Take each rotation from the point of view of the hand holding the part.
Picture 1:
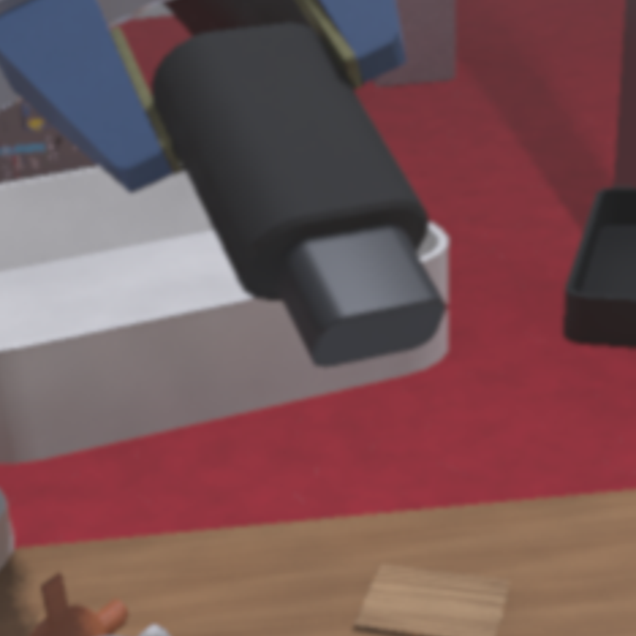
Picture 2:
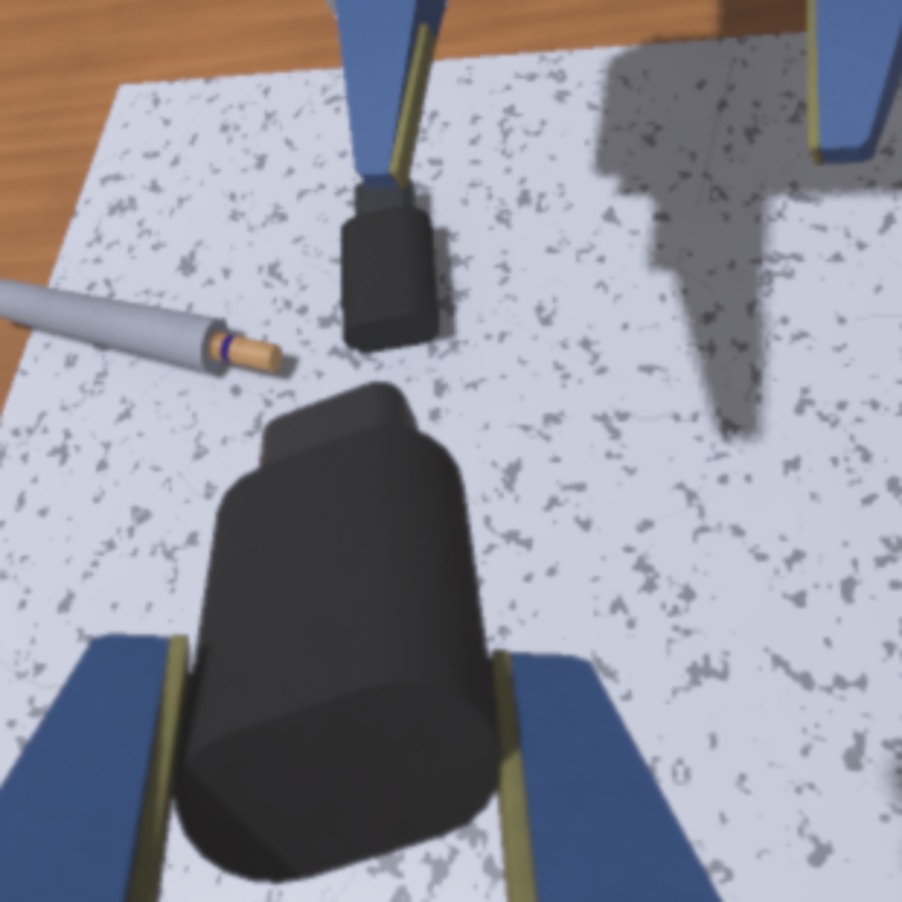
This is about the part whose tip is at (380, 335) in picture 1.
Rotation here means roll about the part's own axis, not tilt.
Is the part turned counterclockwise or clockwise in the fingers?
Counterclockwise
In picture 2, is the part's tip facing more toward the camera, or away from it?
Away
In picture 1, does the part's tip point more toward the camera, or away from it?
Toward
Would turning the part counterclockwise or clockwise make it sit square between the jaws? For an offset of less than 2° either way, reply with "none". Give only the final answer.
Clockwise
